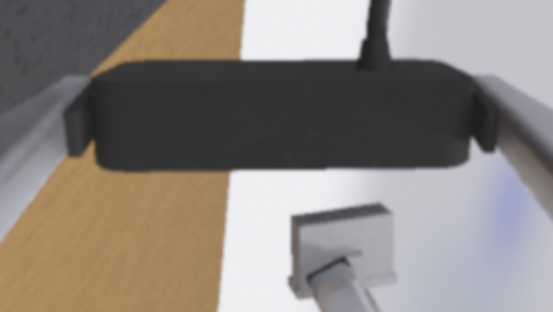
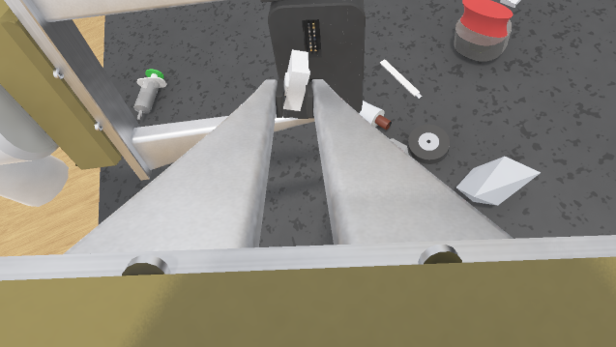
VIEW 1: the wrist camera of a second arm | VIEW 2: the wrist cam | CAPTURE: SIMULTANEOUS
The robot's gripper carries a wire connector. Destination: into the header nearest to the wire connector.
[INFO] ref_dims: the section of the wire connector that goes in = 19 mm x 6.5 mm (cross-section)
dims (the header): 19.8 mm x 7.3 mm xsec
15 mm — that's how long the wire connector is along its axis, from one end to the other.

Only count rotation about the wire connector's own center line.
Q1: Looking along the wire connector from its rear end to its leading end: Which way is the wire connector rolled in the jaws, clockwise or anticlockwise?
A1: clockwise
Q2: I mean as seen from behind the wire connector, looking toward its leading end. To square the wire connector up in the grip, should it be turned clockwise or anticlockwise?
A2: anticlockwise
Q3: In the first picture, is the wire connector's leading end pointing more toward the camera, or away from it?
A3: toward
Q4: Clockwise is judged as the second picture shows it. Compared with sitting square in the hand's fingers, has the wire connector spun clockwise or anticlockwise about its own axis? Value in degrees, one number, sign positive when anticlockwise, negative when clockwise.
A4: -11
